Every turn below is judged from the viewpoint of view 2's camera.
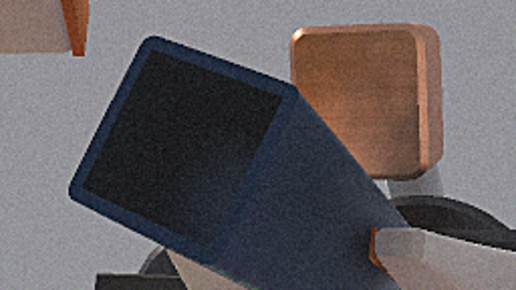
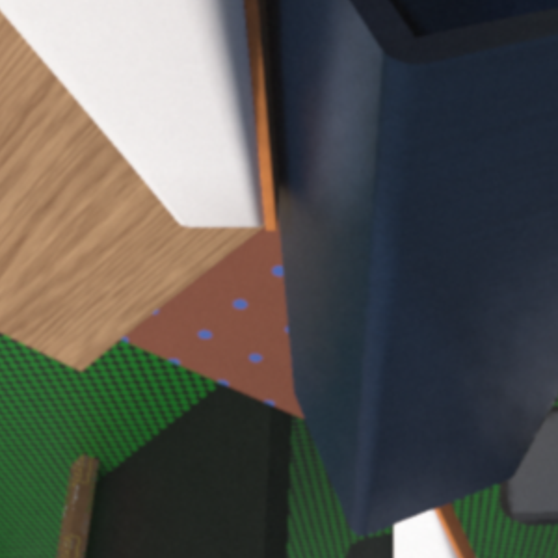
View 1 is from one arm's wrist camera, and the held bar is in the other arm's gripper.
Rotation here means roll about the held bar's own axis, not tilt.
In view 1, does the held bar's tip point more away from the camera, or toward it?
toward
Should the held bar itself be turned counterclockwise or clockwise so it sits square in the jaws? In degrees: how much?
clockwise, 22.0°
